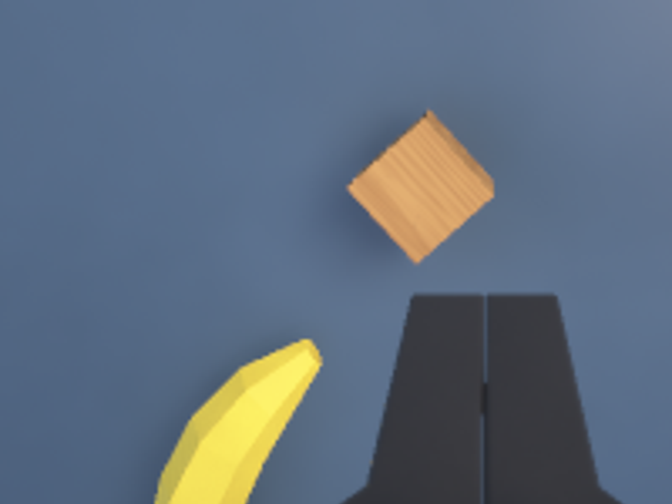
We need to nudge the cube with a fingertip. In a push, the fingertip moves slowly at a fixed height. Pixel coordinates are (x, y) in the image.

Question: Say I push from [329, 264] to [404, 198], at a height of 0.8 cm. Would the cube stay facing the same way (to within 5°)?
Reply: Yes
